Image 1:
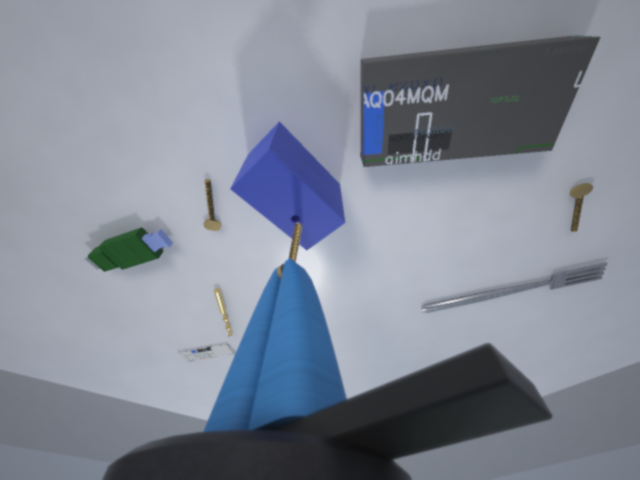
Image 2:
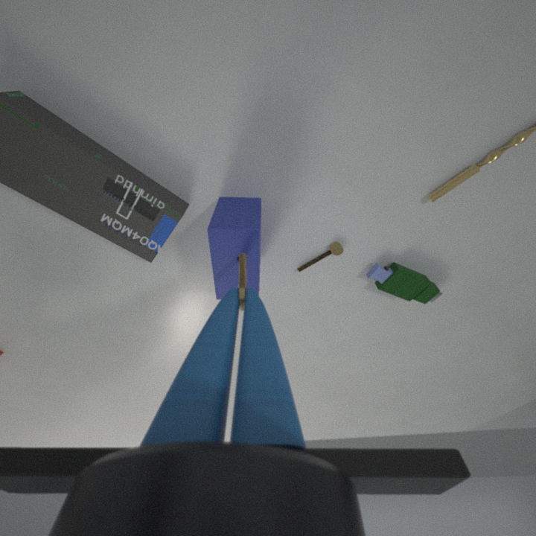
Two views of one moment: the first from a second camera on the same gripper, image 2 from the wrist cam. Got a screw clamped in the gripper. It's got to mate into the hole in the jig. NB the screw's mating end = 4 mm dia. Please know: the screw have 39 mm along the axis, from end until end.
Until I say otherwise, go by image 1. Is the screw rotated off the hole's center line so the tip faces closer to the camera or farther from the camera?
closer
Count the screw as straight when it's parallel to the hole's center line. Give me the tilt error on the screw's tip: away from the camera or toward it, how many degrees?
Toward the camera, 3°
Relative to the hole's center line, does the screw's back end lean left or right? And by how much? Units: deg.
left, 3°
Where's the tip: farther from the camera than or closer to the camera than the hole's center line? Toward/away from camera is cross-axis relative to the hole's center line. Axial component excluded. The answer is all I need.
farther
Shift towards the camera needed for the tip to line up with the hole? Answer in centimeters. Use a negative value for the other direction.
0.3
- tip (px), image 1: x=298, y=225
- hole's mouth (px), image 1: x=295, y=219
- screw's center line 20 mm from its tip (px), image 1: x=293, y=251
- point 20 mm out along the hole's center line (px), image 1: x=292, y=243
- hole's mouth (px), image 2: x=241, y=259
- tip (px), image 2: x=242, y=255
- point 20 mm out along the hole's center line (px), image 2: x=237, y=281
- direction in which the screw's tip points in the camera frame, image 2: [-0.08, -0.62, 0.78]
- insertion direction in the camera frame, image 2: [0.00, -0.62, 0.79]
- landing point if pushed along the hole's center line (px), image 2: x=242, y=254
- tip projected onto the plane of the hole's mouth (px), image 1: x=298, y=224
